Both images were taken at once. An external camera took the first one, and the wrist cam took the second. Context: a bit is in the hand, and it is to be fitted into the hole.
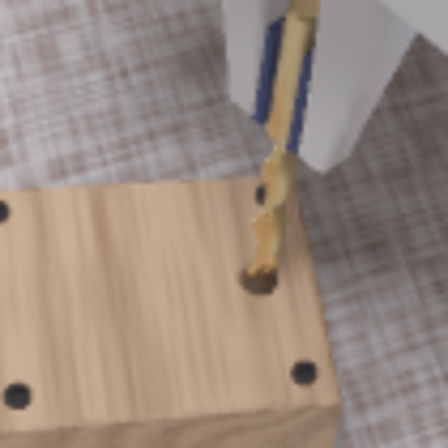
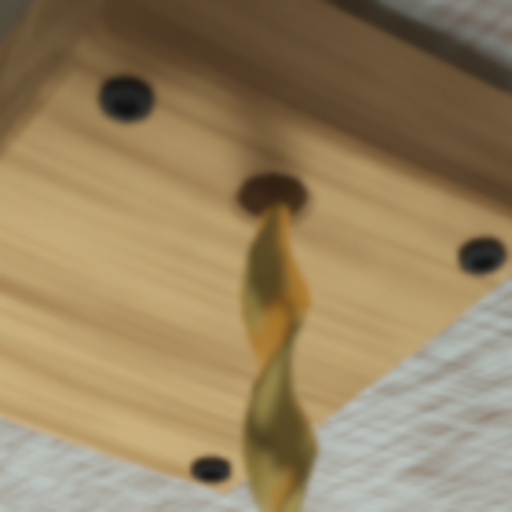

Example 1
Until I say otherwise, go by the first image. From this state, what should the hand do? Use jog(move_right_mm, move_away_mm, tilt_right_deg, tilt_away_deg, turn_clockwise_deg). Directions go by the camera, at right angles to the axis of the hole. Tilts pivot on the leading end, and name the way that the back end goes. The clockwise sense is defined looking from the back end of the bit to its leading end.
jog(-0.1, -0.1, 0, 0, 0)

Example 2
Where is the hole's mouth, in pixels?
[259, 278]

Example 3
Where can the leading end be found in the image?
[261, 267]

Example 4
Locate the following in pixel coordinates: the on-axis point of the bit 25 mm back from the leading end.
[279, 169]

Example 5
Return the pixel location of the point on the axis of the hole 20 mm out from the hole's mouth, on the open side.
[272, 201]

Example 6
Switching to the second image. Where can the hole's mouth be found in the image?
[272, 201]

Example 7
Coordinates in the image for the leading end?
[273, 223]

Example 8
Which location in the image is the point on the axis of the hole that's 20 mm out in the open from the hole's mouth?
[279, 395]

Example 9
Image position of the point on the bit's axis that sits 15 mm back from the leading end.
[277, 369]

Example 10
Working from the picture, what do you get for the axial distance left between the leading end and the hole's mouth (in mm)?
2.7

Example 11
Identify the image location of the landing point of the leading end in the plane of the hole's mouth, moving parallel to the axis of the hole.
[272, 200]

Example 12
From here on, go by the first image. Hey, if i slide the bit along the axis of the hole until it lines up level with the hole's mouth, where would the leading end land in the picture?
[260, 277]
